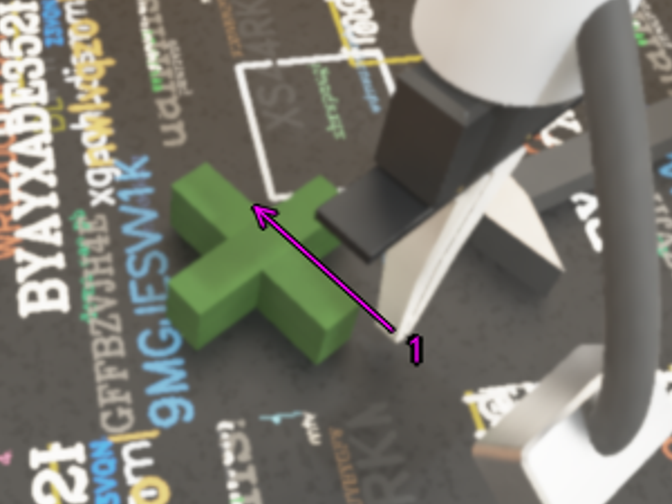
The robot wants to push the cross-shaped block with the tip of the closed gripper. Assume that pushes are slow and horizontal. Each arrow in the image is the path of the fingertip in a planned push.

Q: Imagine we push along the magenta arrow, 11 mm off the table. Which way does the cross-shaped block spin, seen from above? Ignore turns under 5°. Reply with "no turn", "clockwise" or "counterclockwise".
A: counterclockwise
